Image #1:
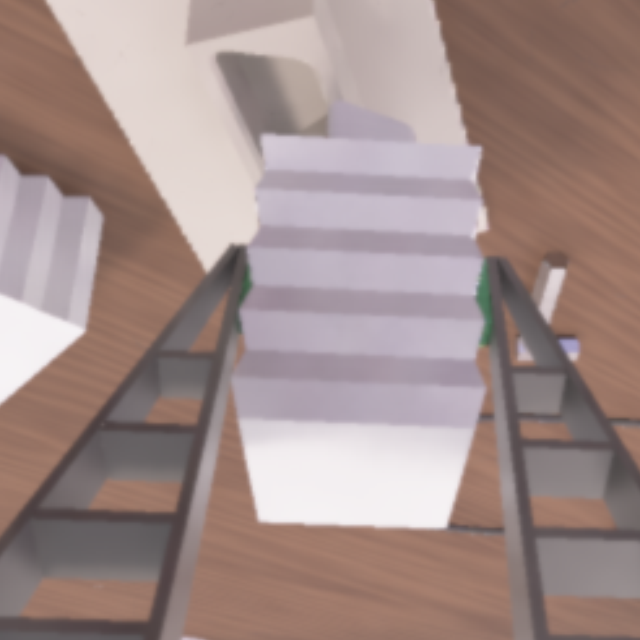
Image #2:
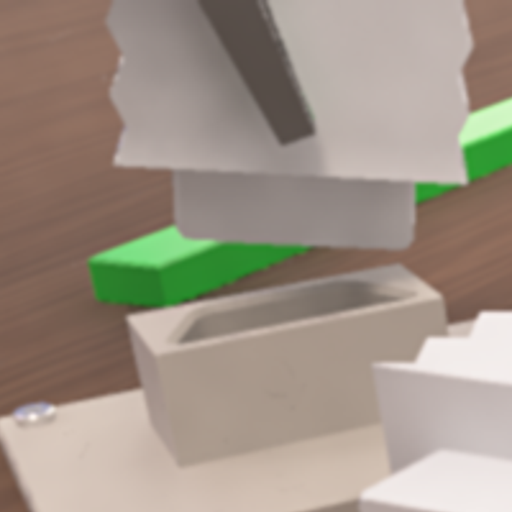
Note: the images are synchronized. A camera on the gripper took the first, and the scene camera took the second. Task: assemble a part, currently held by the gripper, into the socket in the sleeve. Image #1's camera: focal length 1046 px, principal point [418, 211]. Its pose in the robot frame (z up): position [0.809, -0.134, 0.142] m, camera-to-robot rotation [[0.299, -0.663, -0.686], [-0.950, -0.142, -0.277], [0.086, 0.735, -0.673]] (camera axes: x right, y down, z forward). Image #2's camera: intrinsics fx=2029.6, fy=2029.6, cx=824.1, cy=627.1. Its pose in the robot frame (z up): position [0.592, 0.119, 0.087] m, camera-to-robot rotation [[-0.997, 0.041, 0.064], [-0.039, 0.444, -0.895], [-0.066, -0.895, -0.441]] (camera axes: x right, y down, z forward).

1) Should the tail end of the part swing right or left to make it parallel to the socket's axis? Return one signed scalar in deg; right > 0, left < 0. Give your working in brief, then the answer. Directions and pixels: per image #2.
Tip at [296, 228]
30 mm back along its center line: [295, 25]
If it were straight, that would be at [258, 22]
The difference has a component of 35.0 px right
At about 7.2 px/mm, that's 35.0 / 7.2 = 4.9 mm
Its tail end leans asin(4.9 / 30) = 9° that way, so its tip points left
=> -9

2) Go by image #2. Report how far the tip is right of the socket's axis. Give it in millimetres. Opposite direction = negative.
+3.8

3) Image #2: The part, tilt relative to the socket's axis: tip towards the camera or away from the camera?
Away

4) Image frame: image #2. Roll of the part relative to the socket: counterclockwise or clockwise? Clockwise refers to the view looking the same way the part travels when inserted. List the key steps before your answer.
Across its tip, its midline runs from [186, 223] to [404, 233]
Matched to the socket, that would run from [188, 233] to [399, 224]
So it's rolled about 16° clockwise
=> Clockwise

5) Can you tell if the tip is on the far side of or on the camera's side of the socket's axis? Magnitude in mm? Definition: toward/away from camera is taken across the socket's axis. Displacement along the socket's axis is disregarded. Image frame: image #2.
14.4 mm to the far side
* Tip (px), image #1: [371, 159]
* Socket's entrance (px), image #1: [286, 120]
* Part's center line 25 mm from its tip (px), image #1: [364, 285]
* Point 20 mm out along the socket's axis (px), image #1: [286, 203]
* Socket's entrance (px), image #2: [284, 306]
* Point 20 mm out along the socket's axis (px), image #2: [257, 169]
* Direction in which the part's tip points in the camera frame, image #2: [-0.12, 0.86, 0.49]
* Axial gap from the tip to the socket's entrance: 7.5 mm
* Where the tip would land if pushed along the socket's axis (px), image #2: [305, 277]
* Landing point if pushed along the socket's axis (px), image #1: [369, 130]
